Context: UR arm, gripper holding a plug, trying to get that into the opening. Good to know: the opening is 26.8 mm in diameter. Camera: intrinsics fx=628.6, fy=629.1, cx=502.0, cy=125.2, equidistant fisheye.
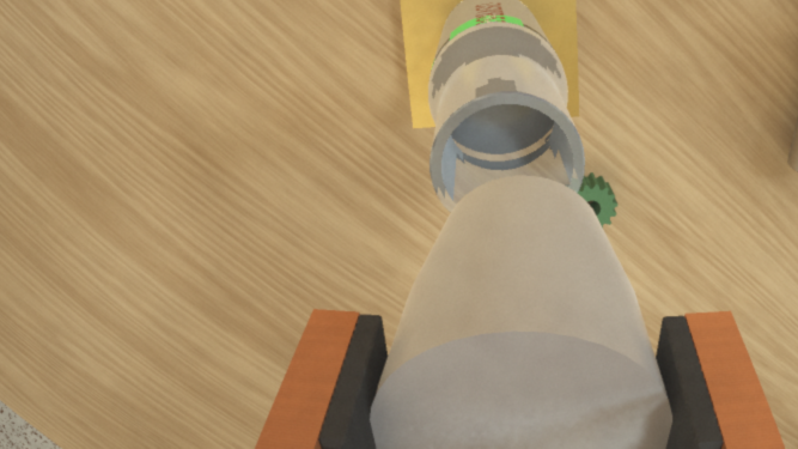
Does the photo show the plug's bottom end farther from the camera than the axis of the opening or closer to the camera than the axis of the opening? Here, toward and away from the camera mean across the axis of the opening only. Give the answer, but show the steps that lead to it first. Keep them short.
Leading end at (522, 246), opening at (507, 167)
Gap along the axis ≈ 44.7 mm
Pushed straight in, it lands at (506, 133)
Its miss has a component of 34.1 px closer to the camera
Scale that way ≈ 4.69 px/mm
Offset = 34.1 / 4.69 = 7.3 mm
Final answer: Closer

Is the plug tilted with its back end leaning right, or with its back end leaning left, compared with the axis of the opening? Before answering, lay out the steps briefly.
Leading end at (522, 246)
30 mm back along its center line: (521, 421)
If it were straight, that would be at (545, 406)
The difference has a component of 26.7 px left
At about 10.91 px/mm, that's 26.7 / 10.91 = 2.4 mm
Its back end leans asin(2.4 / 30) = 5° that way, so its leading end points right
Final answer: Left

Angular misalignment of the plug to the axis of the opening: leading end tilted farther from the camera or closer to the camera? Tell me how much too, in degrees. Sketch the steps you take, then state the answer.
If it were straight, the plug would be seen about 30° from end-on
It's seen about 34° from end-on
Its back end leans 34 - 30 = 4° farther from the camera, so its leading end points closer to the camera
Final answer: Closer, 4 degrees

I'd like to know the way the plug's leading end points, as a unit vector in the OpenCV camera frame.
[0.03, -0.38, 0.92]
